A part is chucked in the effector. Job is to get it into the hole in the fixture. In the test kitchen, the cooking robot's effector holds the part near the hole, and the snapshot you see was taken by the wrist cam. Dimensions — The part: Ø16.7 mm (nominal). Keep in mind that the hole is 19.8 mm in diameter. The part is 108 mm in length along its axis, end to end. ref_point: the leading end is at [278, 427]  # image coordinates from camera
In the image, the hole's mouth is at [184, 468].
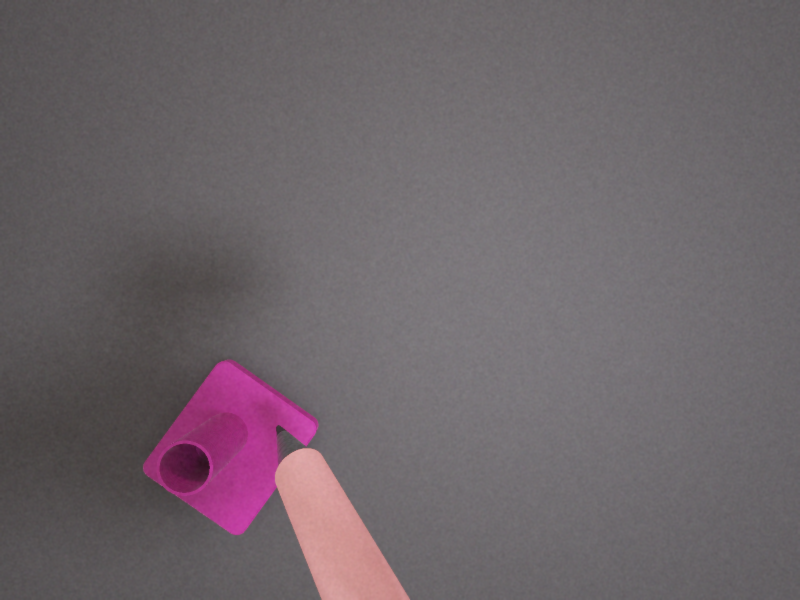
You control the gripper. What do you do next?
Swing the part's back end 28.1 degrees left and 14.6 degrees toward the top of the picture, pivoting on its leading end. Shift the part 38.2 mm left and 17.4 mm toward the bottom of the picture. Then guide it straight in.
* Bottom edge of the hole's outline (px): [184, 492]
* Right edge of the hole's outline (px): [209, 467]
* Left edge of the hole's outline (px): [159, 468]
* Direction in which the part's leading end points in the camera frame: [-0.51, -0.25, 0.82]
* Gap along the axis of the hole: 4.4 mm
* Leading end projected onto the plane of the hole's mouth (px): [281, 423]
